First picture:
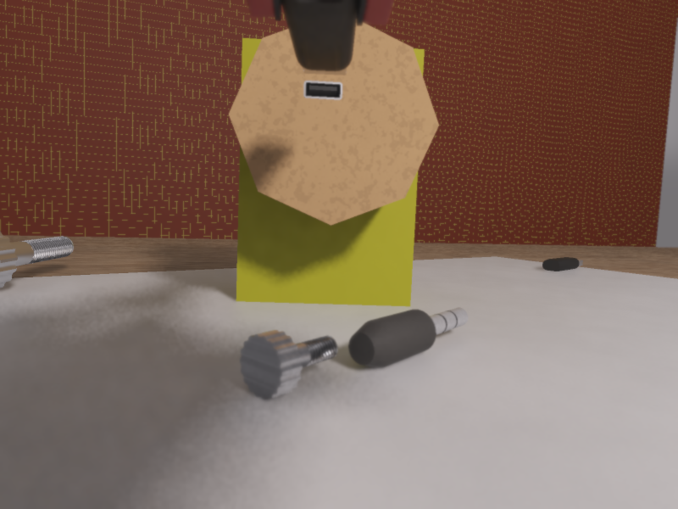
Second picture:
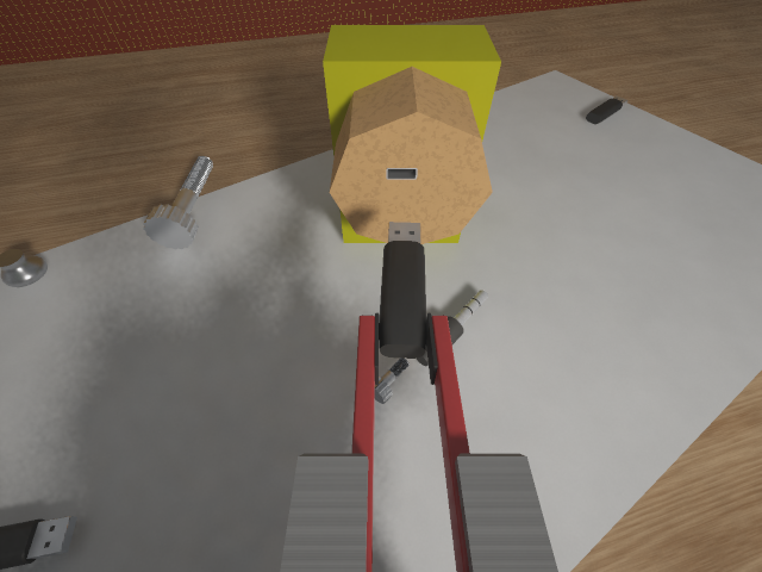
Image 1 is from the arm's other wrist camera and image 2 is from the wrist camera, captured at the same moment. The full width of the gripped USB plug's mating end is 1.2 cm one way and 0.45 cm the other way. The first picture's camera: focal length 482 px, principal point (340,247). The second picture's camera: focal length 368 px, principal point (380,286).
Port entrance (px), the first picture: (323,90)
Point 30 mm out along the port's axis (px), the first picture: (325,65)
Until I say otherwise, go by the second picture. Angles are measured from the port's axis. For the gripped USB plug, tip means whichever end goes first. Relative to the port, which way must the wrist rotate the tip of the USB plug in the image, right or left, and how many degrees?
Left, 3 degrees
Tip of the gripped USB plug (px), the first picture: (325,66)
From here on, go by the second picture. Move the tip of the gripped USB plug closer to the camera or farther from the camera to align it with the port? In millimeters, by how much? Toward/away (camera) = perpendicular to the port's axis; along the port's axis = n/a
Closer, 1 mm
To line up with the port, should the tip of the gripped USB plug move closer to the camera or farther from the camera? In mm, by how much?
Closer, 1 mm
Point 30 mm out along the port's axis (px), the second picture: (404,221)
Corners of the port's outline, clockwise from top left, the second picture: (387,169), (416,169), (415,178), (387,178)
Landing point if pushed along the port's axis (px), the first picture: (322,92)
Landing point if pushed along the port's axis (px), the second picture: (401,175)
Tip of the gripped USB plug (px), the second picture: (404,226)
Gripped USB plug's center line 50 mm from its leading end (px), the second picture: (402,342)
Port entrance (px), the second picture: (401,173)
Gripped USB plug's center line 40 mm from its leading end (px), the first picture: (320,8)
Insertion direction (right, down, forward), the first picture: [-0.06, -0.08, 0.99]
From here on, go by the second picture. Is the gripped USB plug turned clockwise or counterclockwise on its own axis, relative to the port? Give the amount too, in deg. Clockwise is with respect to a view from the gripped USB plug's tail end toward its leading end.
0 degrees
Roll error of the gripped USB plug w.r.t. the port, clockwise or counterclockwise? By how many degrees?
0 degrees
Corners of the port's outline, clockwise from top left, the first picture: (305,82), (340,84), (340,98), (305,96)
